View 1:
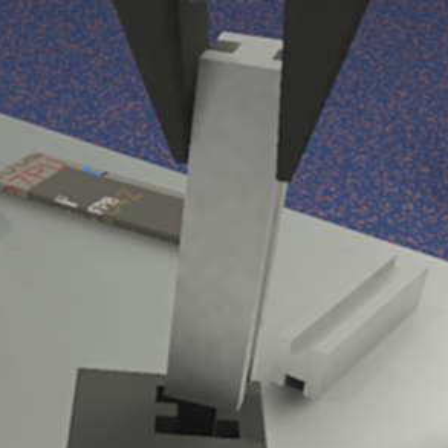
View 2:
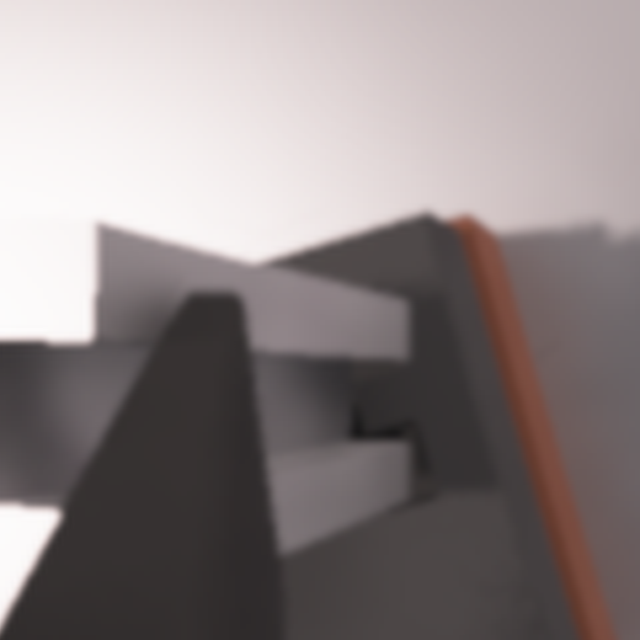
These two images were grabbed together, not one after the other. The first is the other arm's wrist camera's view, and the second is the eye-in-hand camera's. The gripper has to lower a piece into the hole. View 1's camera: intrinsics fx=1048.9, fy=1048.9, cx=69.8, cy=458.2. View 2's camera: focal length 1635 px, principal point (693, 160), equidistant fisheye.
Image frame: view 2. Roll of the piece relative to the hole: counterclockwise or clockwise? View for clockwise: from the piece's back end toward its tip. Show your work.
Across its tip, its midline runs from (310, 497) to (311, 300)
Matched to the hole, that would run from (337, 494) to (284, 304)
So it's rolled about 17° clockwise
Answer: clockwise
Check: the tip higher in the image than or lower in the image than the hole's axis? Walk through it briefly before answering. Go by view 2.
Tip at (310, 399), hole at (308, 422)
Gap along the axis ≈ 6.9 mm
Pushed straight in, it lands at (327, 398)
Its miss has a component of 25.1 px up in the image
Scale that way ≈ 11.03 px/mm
Offset = 25.1 / 11.03 = 2.3 mm
Answer: higher
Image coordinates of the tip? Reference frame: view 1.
(210, 384)
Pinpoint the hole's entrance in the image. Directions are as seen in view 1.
(196, 411)
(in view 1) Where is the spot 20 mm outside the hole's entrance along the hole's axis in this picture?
(206, 338)
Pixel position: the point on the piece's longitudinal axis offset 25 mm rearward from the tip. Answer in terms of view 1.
(223, 288)
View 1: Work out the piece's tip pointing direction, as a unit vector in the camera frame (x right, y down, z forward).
[-0.03, 0.78, 0.62]
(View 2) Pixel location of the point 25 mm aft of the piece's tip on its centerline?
(230, 403)
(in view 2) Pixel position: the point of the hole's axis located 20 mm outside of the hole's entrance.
(249, 429)
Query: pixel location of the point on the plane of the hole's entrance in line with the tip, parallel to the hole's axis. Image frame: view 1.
(206, 408)
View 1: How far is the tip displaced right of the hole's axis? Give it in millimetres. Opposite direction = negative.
+2.2
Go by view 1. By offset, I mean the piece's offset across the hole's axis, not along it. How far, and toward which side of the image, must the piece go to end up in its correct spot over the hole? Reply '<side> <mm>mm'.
left 2.2mm
